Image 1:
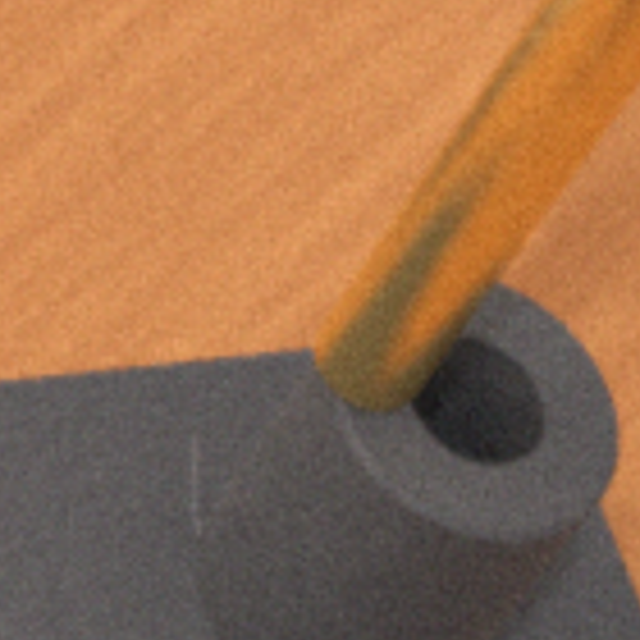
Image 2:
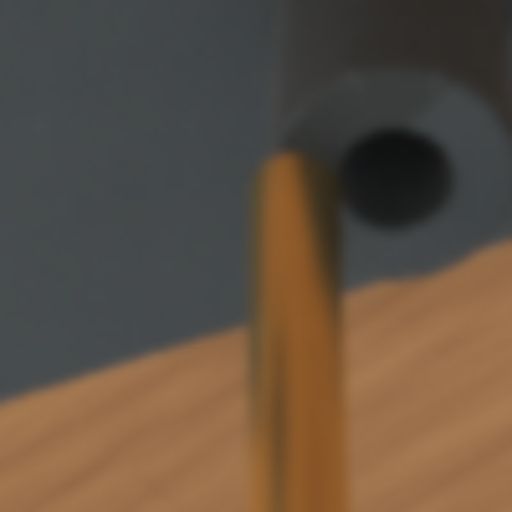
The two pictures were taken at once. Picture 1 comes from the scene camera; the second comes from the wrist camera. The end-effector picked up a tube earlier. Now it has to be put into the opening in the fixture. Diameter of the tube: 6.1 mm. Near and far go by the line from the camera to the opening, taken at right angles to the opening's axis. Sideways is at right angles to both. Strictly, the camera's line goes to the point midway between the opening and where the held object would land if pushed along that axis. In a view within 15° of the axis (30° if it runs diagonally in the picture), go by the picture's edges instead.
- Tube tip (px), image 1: (368, 360)
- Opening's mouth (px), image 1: (478, 398)
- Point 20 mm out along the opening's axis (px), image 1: (636, 184)
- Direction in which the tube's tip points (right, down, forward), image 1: [-0.36, 0.62, 0.70]
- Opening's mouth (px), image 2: (395, 181)
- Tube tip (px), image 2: (294, 192)
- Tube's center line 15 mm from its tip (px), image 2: (296, 339)
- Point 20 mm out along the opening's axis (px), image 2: (403, 378)
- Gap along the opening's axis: 1.1 mm
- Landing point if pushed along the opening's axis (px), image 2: (294, 182)
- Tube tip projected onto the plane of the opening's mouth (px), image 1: (360, 372)
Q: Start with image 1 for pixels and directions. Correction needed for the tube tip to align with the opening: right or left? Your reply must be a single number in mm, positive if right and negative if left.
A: 5.8
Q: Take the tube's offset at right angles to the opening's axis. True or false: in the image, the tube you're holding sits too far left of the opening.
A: True
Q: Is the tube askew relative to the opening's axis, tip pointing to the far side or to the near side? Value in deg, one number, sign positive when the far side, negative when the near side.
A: 0
